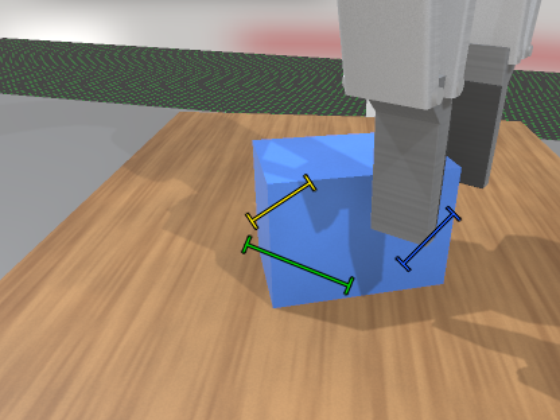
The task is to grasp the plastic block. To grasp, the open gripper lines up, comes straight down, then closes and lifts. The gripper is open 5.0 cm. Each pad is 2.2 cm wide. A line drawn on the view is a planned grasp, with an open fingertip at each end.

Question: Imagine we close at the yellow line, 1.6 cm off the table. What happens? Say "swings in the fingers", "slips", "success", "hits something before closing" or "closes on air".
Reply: hits something before closing
